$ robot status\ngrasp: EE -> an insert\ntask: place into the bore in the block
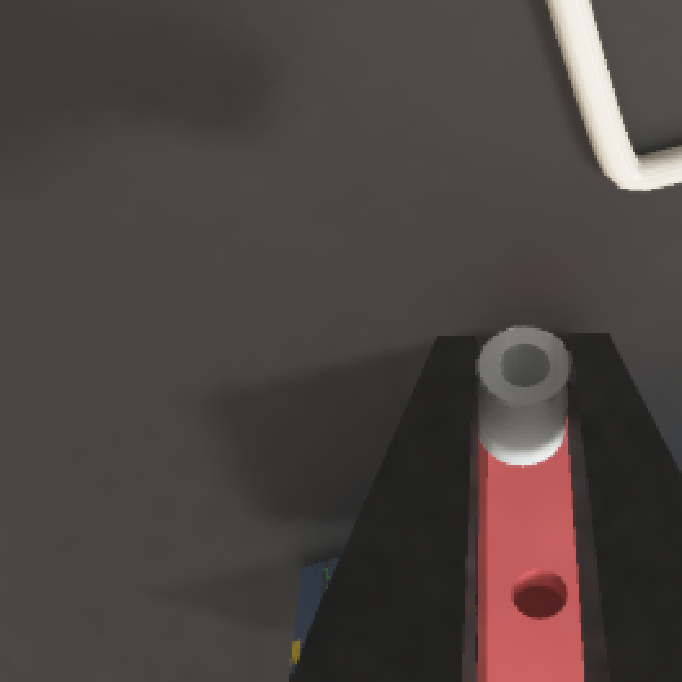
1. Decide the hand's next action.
Move the insert 3.8 mm right and 1.8 mm away from the camera. Then push it straight in.
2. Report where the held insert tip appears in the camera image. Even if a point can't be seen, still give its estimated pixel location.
(521, 427)
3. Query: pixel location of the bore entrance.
(539, 594)
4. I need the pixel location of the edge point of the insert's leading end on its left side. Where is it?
(478, 424)
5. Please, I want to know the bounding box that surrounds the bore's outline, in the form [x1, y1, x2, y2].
[512, 569, 567, 619]
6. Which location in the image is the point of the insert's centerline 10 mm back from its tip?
(523, 387)
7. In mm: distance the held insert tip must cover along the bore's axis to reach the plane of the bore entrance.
78.3 mm
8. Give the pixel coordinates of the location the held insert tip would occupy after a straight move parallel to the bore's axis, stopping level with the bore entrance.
(518, 602)
